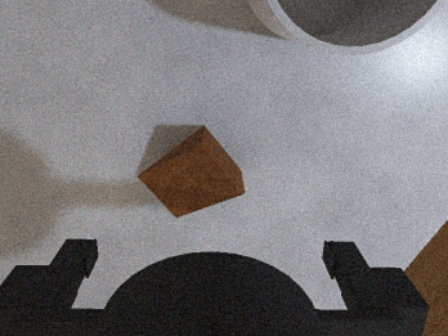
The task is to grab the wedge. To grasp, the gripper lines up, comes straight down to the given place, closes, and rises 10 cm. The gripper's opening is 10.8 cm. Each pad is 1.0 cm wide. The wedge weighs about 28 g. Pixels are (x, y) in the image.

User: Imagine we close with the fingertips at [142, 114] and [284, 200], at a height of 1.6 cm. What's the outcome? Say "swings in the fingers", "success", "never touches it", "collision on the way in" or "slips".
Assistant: success
